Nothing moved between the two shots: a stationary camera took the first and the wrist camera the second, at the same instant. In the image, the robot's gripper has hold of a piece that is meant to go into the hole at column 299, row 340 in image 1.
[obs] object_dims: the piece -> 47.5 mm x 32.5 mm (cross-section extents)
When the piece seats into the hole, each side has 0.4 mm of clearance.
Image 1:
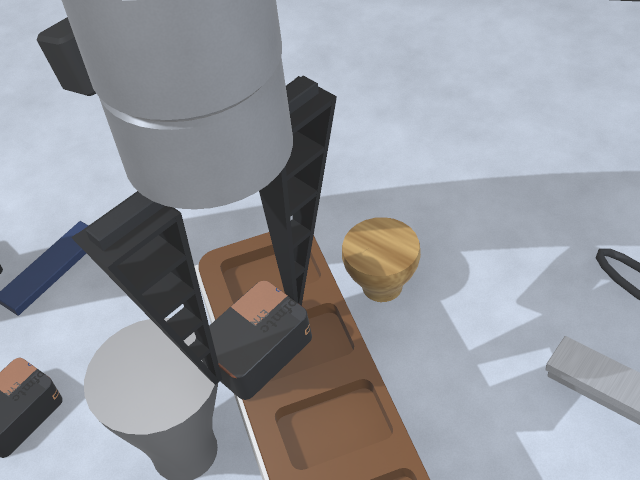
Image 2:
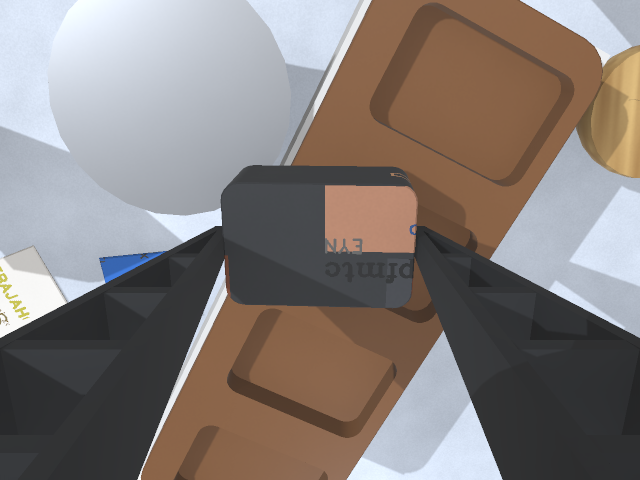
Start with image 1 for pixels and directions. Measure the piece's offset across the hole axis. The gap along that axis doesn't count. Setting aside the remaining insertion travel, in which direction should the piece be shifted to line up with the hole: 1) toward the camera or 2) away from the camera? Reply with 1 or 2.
2

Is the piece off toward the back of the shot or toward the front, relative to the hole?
Toward the front

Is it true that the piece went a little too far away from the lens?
No

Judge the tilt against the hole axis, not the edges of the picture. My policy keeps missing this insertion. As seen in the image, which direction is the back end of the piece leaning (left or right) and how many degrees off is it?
Left, 2 degrees

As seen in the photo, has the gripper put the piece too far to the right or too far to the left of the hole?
It has put it too far to the left.

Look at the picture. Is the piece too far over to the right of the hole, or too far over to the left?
left

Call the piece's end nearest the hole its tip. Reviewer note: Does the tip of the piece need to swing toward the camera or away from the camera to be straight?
The tip needs to swing 2° toward the camera.

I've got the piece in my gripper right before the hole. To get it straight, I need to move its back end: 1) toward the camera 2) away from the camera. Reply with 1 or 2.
2

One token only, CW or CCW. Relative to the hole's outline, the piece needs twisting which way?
CW

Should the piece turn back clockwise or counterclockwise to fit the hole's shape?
clockwise

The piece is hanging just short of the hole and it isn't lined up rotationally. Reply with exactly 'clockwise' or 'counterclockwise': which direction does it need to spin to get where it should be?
clockwise
